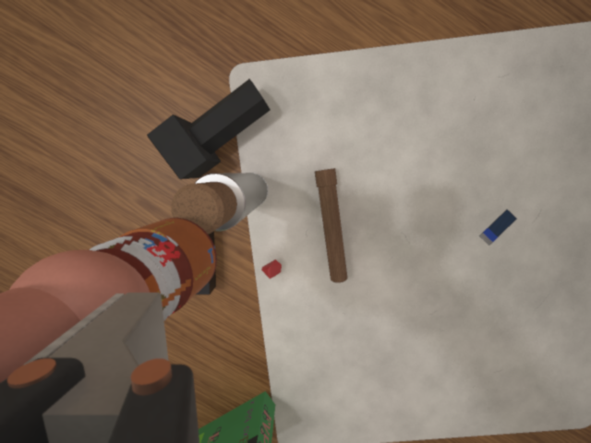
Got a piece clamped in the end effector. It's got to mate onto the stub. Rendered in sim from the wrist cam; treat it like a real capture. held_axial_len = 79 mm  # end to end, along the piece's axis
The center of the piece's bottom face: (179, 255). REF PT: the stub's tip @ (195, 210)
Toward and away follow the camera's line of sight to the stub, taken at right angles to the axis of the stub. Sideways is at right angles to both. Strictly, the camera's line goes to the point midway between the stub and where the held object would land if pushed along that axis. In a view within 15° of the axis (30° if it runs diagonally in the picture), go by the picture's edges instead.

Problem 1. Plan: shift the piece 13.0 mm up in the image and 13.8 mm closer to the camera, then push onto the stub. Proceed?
Not yet. Swing the piece's rear end 7° closer to the camera, pivoting on its leading end. Then make that move, and slide it straight on.
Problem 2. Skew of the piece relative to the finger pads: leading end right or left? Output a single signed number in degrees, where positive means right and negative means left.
8
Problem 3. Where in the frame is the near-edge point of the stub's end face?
(214, 200)
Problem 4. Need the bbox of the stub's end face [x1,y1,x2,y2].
[173, 188, 217, 232]
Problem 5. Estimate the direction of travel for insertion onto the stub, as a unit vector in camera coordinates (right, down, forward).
[0.02, -0.17, 0.98]
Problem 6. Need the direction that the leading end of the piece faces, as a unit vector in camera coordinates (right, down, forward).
[0.13, -0.20, 0.97]
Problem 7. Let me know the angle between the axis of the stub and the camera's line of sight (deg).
22°
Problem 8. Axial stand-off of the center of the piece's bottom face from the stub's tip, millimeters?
4.4 mm
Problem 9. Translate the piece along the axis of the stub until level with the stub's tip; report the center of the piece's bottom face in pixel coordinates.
(184, 252)
